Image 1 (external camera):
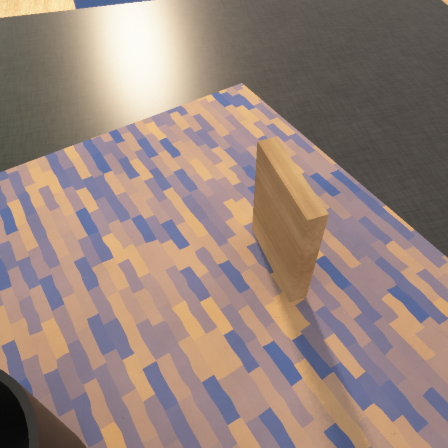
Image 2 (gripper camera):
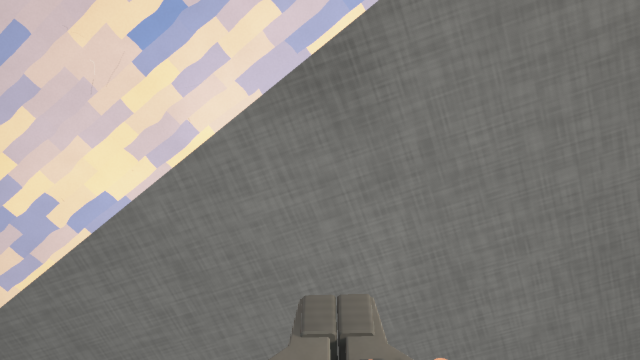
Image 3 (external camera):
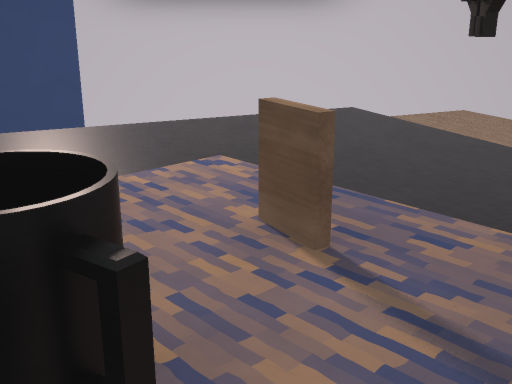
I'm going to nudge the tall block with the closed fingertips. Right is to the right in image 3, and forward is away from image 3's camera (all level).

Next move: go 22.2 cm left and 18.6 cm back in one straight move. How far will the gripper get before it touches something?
All the way
